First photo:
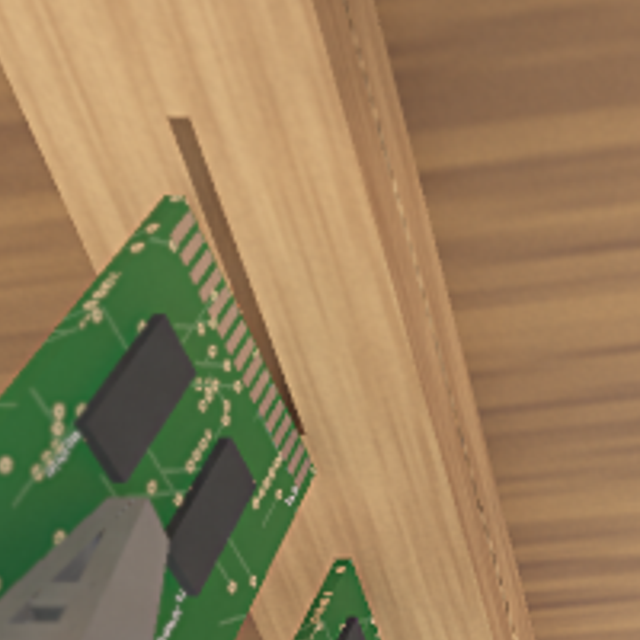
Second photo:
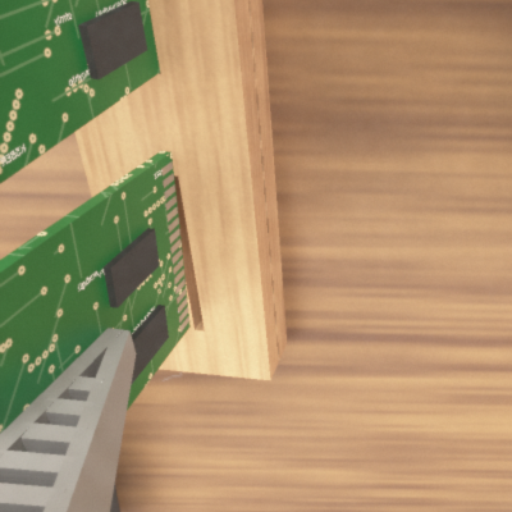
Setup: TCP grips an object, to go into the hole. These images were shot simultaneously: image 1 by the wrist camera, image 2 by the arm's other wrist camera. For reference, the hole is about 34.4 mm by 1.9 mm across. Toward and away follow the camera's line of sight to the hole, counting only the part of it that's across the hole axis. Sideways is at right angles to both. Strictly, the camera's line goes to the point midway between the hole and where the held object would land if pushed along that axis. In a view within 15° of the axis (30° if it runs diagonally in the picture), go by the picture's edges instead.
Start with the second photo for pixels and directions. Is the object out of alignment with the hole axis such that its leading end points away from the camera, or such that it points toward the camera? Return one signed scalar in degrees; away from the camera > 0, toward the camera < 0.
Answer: 6

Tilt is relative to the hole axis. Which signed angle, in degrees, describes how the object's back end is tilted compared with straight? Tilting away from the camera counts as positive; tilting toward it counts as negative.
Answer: -6°

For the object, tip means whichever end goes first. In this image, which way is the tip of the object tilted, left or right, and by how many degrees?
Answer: Right, 3 degrees

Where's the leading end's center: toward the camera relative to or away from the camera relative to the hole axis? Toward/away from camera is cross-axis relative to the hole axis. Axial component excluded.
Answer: toward

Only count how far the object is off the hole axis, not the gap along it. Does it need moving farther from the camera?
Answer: Yes.
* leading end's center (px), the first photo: [249, 346]
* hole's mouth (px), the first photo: [242, 290]
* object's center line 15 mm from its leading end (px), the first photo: [177, 464]
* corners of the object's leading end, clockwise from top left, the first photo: [165, 193], [184, 193], [317, 470], [302, 470]
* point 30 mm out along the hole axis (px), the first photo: [56, 513]
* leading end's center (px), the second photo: [177, 244]
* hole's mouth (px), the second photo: [187, 259]
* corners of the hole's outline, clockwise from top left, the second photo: [166, 174], [178, 176], [204, 331], [194, 330]
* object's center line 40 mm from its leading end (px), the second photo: [21, 402]
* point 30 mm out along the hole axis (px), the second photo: [94, 383]
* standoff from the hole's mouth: 2.1 mm
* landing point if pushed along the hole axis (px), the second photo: [182, 237]
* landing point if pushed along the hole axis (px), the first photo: [259, 333]

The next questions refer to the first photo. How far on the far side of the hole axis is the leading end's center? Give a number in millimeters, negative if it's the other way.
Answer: 3.3

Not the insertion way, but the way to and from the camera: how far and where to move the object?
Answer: 3.3 mm closer to the camera
